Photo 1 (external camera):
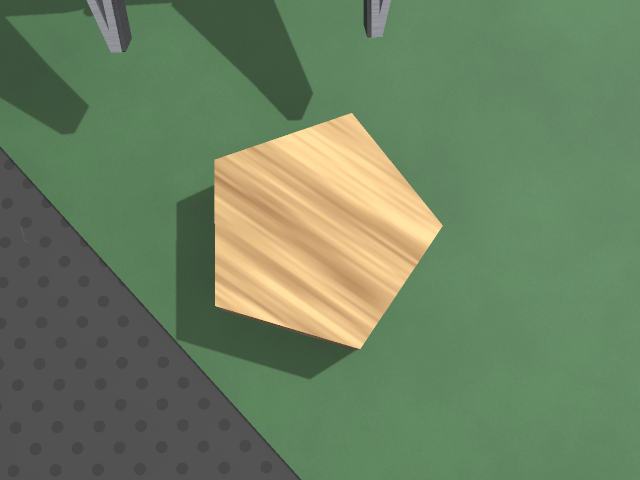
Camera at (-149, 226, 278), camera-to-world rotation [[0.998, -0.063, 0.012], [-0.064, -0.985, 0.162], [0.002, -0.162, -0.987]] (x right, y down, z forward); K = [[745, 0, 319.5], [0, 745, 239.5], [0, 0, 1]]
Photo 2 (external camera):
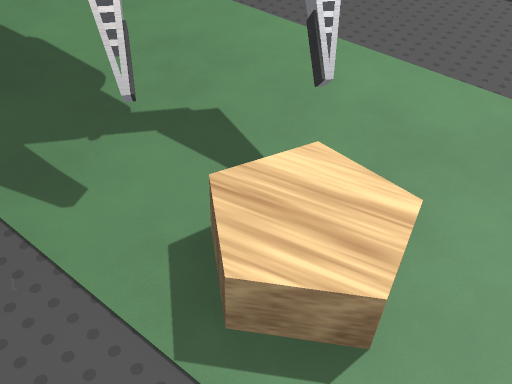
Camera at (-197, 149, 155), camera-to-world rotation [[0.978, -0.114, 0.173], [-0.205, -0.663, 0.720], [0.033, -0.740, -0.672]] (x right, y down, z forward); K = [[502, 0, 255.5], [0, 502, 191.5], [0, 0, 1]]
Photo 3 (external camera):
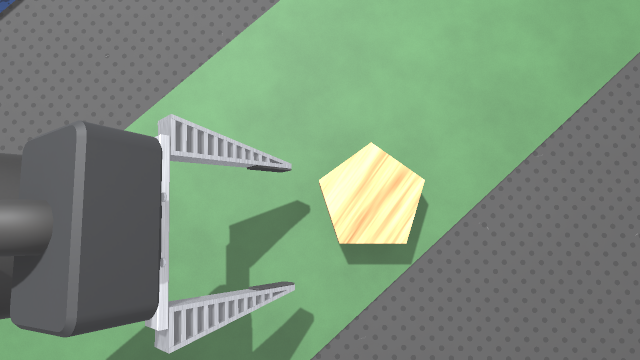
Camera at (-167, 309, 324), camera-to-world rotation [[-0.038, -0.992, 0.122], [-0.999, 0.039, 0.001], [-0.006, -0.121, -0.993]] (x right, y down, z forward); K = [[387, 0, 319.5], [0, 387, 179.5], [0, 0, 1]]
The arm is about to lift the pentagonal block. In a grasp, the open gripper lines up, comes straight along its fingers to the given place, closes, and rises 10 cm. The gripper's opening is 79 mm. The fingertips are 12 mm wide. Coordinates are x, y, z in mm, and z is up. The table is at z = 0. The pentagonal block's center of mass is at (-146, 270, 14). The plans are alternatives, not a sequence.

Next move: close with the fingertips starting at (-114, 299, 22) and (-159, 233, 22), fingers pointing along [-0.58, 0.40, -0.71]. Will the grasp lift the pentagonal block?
Yes

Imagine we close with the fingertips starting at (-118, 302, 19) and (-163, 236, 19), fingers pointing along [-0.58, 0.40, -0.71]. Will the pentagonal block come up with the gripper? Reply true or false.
true

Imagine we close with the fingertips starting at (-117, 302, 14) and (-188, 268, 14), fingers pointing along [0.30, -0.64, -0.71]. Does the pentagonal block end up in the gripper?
Yes.

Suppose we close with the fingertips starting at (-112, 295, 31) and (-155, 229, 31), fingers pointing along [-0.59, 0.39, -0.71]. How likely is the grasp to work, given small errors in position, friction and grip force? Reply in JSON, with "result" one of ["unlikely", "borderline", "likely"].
{"result": "borderline"}

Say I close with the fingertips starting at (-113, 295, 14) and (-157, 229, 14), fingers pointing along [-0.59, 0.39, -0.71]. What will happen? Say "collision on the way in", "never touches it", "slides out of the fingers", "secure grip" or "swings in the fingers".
secure grip

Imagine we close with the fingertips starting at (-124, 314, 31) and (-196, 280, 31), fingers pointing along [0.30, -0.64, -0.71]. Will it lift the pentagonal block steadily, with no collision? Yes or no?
No
